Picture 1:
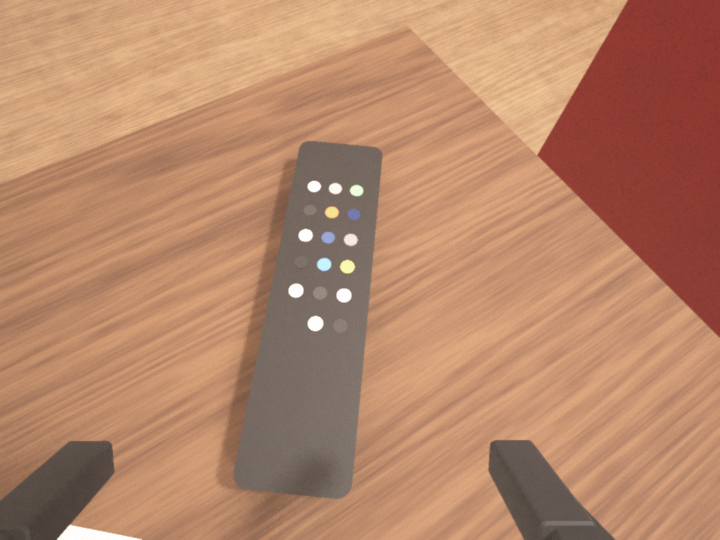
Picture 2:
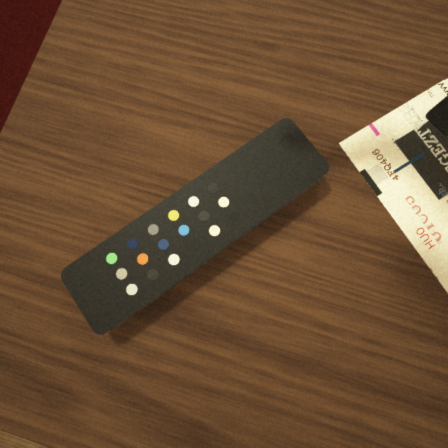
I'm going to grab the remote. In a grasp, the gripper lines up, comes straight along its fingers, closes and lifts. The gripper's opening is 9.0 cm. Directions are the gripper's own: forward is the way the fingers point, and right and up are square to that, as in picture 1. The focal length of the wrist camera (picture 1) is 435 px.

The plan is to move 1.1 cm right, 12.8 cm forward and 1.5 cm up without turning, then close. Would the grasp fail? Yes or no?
No
